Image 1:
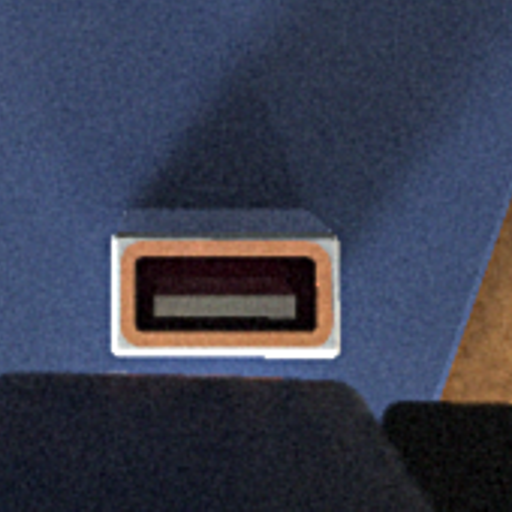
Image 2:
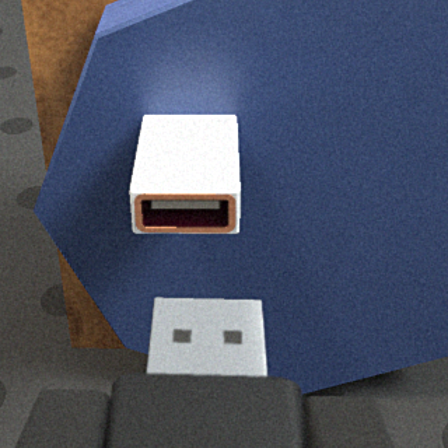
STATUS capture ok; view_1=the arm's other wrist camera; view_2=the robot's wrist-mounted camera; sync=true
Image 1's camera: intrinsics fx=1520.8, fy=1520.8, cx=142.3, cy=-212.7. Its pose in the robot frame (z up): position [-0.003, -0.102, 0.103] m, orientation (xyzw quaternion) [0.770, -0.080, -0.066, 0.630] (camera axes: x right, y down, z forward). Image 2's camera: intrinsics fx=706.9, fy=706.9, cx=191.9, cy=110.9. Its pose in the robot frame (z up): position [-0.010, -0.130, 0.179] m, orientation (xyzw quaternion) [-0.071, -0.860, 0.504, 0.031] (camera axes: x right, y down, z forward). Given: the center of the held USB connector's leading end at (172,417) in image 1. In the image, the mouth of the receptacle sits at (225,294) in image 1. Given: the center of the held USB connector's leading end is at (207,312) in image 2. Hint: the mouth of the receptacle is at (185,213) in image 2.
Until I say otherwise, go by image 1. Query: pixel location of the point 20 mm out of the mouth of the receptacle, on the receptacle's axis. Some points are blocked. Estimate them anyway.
(236,340)
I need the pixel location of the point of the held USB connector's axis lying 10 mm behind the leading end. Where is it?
(172,461)
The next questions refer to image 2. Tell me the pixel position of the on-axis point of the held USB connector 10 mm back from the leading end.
(206,385)
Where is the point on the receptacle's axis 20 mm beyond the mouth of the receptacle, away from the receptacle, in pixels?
(178,317)
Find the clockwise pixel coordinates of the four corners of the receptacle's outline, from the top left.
(140,198), (229,199), (228,227), (142,226)
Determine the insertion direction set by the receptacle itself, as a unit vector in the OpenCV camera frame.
[0.03, -0.49, 0.87]
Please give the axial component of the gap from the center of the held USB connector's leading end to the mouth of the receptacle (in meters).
0.0226
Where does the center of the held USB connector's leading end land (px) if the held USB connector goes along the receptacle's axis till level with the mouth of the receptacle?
(209,193)
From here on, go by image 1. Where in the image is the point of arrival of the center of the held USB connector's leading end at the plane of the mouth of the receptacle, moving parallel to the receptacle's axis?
(174,348)
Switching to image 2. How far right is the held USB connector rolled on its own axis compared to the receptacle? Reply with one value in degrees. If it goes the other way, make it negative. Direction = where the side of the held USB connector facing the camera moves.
1
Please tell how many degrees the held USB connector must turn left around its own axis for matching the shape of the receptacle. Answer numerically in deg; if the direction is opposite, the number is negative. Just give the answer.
1
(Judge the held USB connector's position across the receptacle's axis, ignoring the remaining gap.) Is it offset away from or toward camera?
Toward
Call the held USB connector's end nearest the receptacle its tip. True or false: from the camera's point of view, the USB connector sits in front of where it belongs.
True
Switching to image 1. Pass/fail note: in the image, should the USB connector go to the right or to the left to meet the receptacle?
To the right
